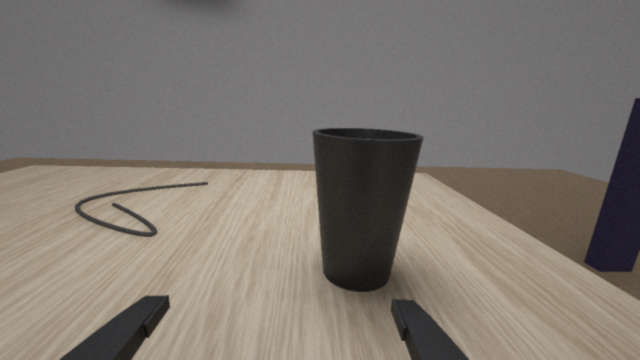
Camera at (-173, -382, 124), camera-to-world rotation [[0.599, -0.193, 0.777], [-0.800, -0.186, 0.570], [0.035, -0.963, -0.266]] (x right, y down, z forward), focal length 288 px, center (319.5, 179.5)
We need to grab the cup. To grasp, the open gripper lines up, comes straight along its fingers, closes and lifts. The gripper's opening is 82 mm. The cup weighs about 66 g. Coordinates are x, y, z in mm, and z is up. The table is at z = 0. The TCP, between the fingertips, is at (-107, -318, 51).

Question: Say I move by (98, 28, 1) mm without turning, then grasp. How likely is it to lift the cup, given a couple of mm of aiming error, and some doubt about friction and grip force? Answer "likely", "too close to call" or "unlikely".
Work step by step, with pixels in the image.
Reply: Open fingertips: (292, 208) and (410, 211)
Their height above the table: 51 mm
Way in: clear.
The fingers overlap it by 24 mm from their tips.
Width at the pads: 58 mm
Once gripped, the pads press on it about 10° from head-on.
Weight: about 66 g
Center of mass: (360, 208)
The pads can hold that.
Answer: likely
